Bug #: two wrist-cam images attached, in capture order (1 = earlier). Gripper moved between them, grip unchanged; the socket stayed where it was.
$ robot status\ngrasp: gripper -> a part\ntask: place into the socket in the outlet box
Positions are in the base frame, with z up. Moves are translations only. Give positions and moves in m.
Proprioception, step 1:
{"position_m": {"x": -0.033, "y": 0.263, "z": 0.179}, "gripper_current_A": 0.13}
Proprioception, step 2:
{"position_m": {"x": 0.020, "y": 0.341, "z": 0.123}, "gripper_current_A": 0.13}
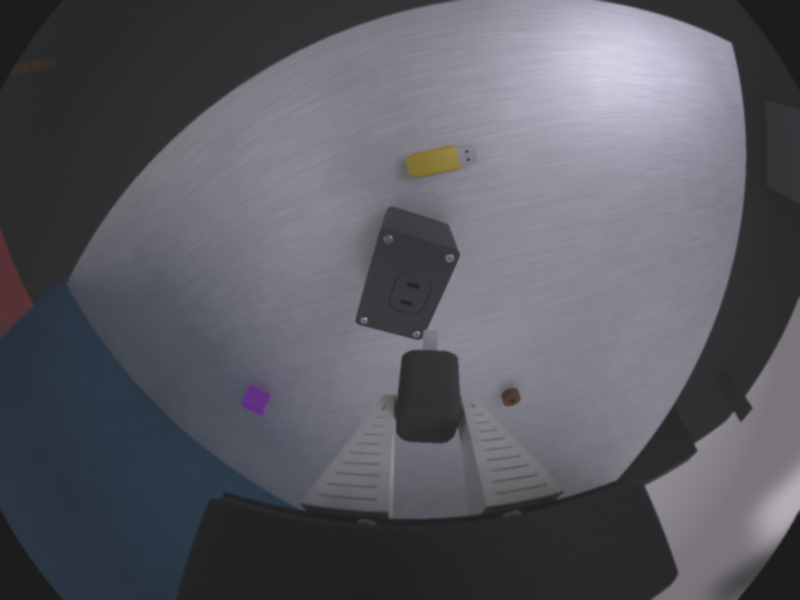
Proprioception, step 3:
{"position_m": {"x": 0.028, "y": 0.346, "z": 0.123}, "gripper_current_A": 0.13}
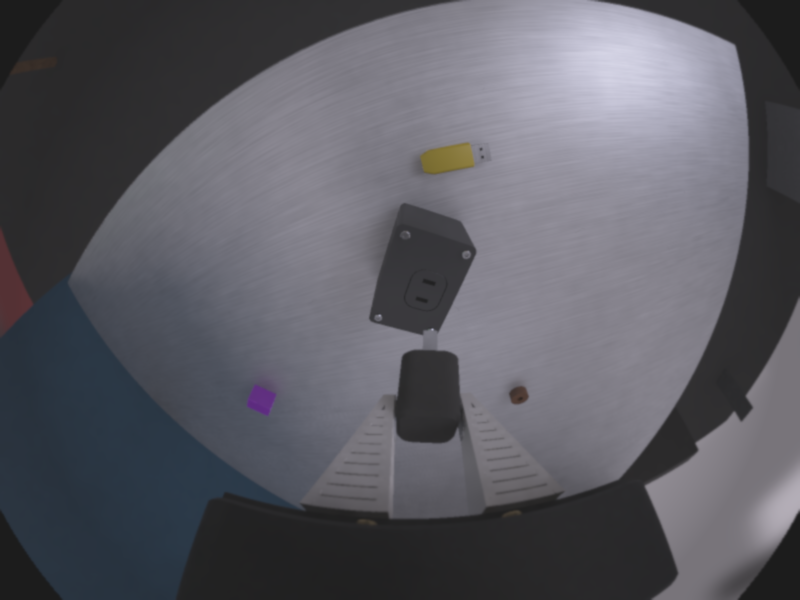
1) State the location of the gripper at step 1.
{"x": -0.033, "y": 0.263, "z": 0.179}
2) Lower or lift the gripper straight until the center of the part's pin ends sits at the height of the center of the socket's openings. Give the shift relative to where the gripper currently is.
{"x": 0.000, "y": 0.000, "z": -0.043}
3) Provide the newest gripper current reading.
0.13 A
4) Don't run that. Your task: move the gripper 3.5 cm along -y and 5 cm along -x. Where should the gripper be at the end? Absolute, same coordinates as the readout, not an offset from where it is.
{"x": -0.022, "y": 0.311, "z": 0.123}
